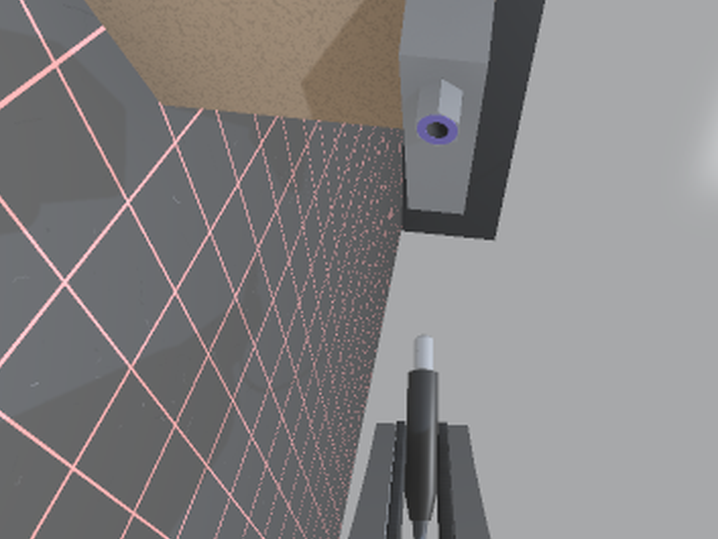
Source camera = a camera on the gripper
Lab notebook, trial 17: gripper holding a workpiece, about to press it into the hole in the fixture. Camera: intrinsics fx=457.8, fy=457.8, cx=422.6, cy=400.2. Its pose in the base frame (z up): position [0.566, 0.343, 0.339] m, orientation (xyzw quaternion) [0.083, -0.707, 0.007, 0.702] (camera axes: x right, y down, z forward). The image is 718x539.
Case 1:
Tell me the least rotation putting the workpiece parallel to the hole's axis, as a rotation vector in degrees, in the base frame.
[-5, 0, 5]
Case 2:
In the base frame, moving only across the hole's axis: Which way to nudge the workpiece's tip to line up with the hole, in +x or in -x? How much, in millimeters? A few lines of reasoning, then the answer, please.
Move right ≈ -2.7 mm, along [-0.04, 0.00, 1.00]
Move away from the camera ≈ -16.1 mm, along [-1.00, 0.00, -0.04]
x: -2.7 × -0.04 + -16.1 × -1.0 = 16.2 mm
Answer: 16.2 mm +x
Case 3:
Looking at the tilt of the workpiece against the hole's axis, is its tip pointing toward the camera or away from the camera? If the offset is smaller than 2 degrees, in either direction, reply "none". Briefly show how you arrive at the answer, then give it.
If it were straight, the workpiece would be seen about 75° from end-on
It's seen about 70° from end-on
Its tail end leans 75 - 70 = 5° toward the camera, so its tip points away from the camera
Answer: Away
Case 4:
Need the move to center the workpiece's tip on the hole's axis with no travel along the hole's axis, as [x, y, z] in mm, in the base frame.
[16.2, 0.0, -2.1]
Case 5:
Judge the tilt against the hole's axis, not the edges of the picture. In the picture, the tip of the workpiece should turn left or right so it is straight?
right
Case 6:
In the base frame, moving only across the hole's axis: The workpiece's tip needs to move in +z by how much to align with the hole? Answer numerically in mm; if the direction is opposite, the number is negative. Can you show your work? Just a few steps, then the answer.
Move right ≈ -2.7 mm, along [-0.04, 0.00, 1.00]
Move away from the camera ≈ -16.1 mm, along [-1.00, 0.00, -0.04]
z: -2.7 × 1.0 + -16.1 × -0.04 = -2.1 mm
Answer: -2.1
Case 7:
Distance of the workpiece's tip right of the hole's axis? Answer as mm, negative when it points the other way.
+2.7
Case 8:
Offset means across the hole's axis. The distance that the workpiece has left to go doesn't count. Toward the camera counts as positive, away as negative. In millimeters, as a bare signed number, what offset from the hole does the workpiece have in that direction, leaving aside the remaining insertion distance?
-16.1
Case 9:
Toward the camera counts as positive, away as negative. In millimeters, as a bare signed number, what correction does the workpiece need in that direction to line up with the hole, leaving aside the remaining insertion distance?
16.1
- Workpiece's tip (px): [423, 337]
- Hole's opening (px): [437, 130]
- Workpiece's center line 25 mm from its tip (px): [422, 422]
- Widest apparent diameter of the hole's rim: 23 px
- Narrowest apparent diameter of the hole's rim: 16 px
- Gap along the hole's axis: 52.8 mm
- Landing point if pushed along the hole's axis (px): [442, 169]
